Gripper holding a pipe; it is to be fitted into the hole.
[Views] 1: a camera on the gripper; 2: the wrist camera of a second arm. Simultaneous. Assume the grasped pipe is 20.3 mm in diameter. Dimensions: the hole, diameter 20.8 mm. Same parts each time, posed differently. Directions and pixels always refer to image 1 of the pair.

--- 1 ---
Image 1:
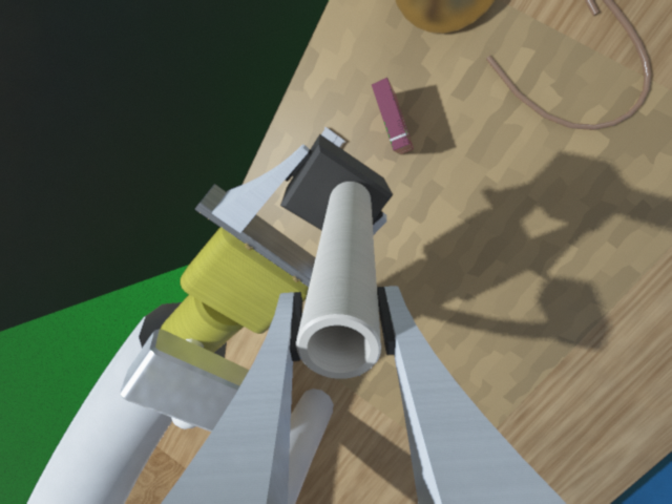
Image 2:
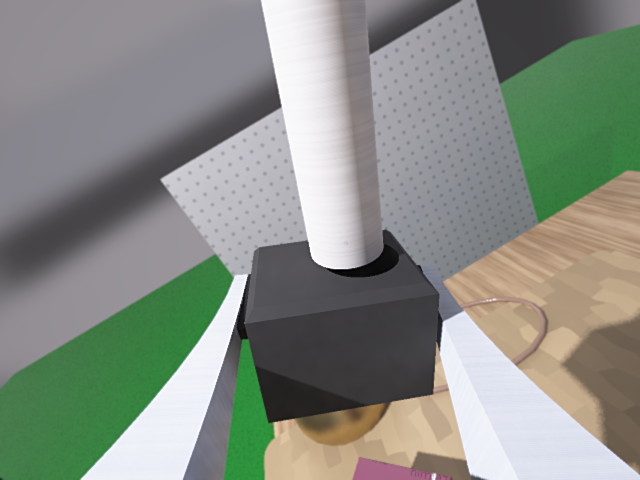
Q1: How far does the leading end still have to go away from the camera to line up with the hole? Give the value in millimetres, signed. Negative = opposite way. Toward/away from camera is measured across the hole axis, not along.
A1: 4.7
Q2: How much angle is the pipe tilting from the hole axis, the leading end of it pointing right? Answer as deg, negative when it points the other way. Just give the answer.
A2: 5.2
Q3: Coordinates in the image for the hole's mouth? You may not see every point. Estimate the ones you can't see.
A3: (350,209)
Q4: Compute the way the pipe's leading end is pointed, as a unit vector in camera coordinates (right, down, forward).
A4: [0.06, -0.47, 0.88]
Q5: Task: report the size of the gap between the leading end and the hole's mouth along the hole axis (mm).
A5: 1.4 mm

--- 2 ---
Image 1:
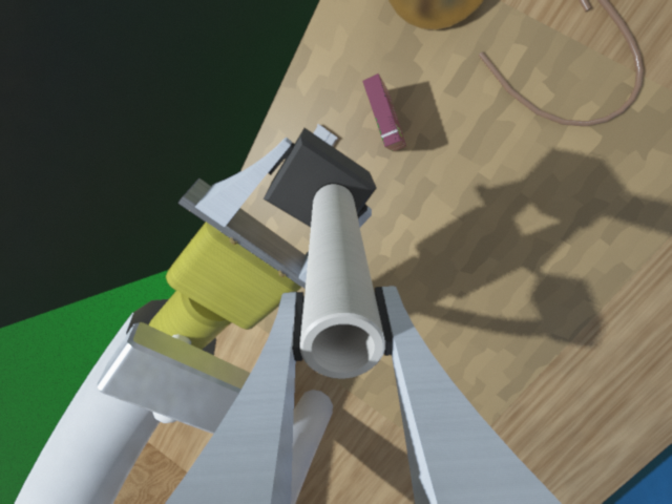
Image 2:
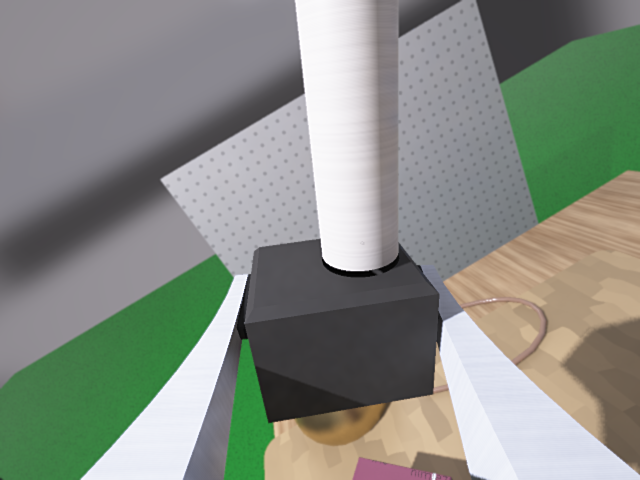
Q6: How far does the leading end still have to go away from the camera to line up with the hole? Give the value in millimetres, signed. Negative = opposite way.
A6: 0.0
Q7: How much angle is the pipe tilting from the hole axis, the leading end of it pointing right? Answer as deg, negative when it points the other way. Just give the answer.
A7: 0.0
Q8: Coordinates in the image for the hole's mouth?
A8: (333,203)
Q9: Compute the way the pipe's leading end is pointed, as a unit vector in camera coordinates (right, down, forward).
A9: [-0.03, -0.45, 0.89]
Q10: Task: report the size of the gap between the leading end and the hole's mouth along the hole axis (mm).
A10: 1.7 mm

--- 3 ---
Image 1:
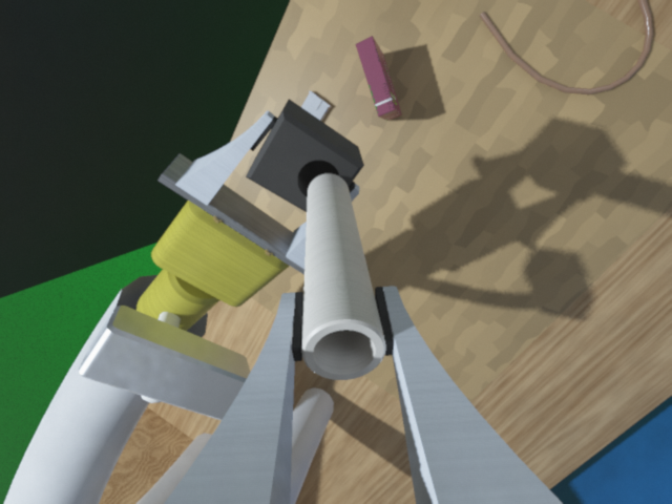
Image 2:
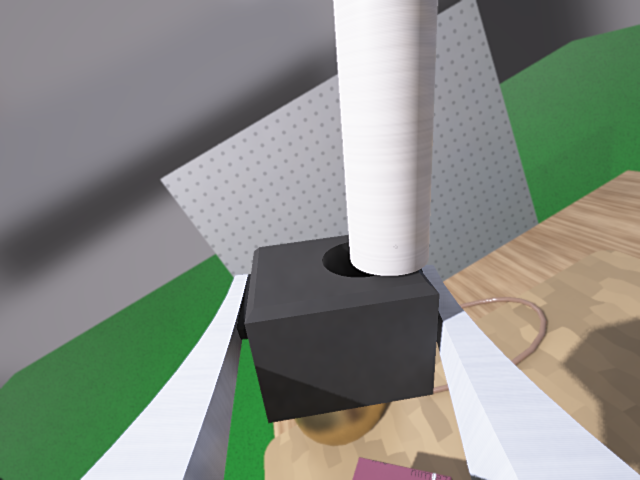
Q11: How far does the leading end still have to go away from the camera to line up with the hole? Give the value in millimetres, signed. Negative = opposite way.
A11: -6.3
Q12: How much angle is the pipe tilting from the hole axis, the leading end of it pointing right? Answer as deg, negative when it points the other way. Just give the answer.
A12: -1.3
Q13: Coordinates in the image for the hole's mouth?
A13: (319,181)
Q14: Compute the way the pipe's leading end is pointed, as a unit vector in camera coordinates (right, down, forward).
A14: [-0.06, -0.51, 0.86]
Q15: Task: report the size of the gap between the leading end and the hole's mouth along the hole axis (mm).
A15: 0.5 mm

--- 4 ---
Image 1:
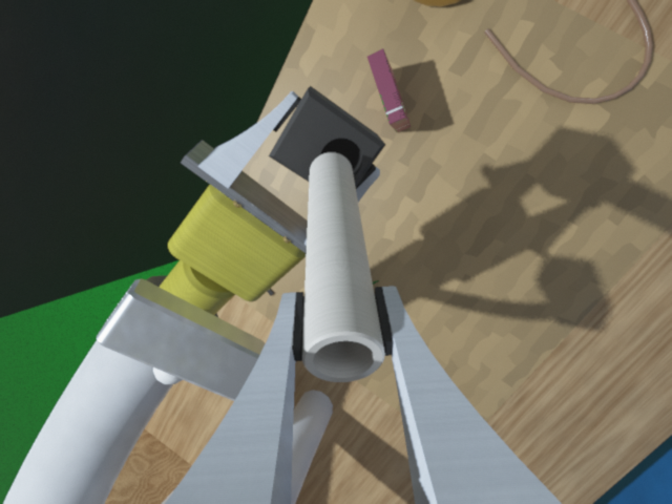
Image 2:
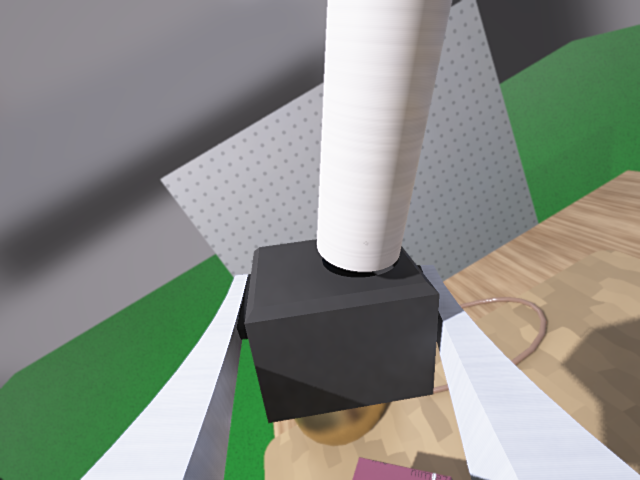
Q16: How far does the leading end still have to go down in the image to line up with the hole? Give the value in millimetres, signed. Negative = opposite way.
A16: -4.5
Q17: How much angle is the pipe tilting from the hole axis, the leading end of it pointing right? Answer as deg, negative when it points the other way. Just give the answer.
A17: -0.8
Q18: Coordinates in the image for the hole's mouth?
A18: (341,160)
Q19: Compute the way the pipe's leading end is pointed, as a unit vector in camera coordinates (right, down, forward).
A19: [-0.04, -0.62, 0.79]
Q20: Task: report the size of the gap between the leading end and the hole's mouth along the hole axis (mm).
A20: 6.8 mm

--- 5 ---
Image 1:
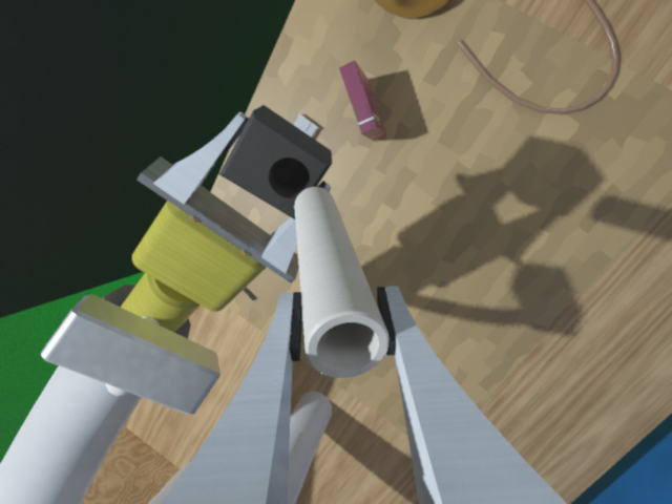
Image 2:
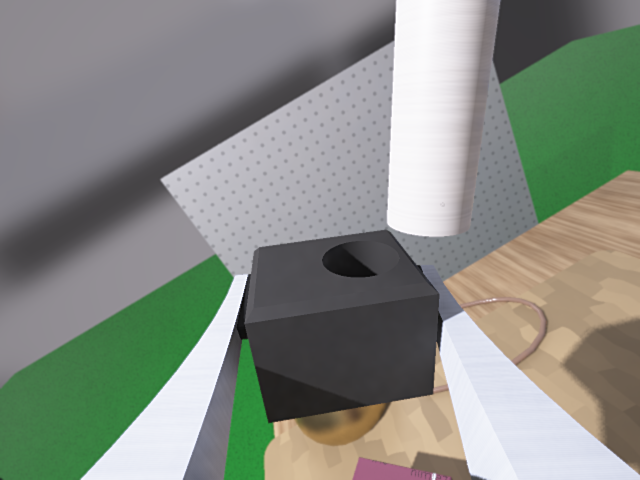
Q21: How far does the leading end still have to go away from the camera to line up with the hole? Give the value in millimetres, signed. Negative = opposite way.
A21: -8.9
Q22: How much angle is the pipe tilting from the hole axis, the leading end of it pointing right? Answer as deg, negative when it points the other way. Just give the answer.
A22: -5.5
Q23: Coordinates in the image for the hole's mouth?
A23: (289,178)
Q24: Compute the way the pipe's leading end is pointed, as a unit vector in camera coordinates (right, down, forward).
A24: [-0.13, -0.44, 0.89]
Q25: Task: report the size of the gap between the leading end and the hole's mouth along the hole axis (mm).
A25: 8.8 mm

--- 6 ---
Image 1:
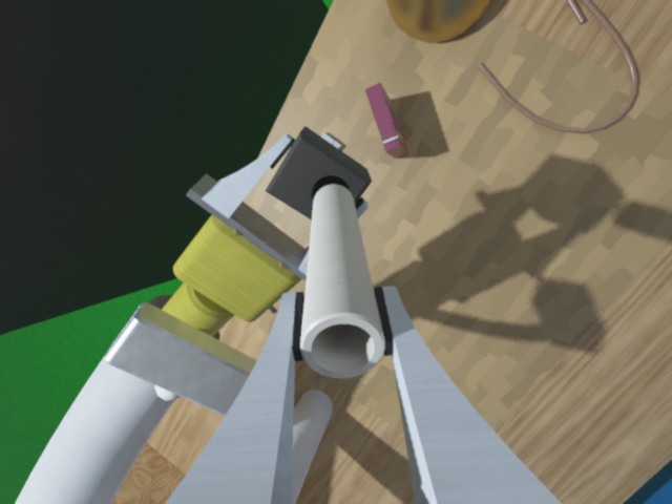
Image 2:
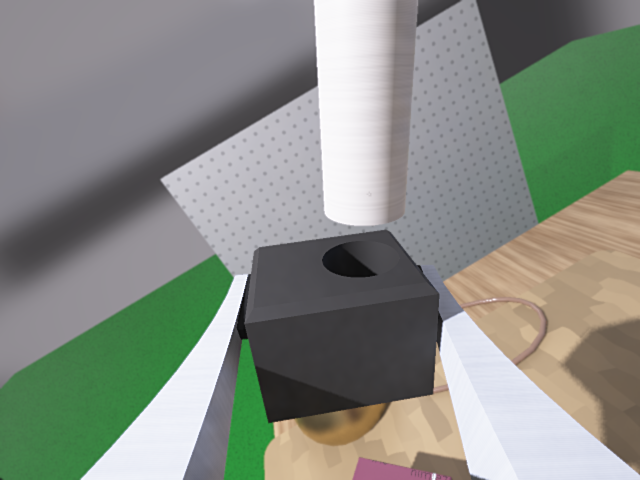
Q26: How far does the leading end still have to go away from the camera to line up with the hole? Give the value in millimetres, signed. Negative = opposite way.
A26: -0.9
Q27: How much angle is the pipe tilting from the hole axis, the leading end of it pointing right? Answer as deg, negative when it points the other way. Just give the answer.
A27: -1.5
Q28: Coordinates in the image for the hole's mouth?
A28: (331,195)
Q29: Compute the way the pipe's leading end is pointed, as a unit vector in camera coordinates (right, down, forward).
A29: [-0.03, -0.45, 0.89]
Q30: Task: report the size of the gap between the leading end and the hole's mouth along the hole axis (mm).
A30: 13.6 mm
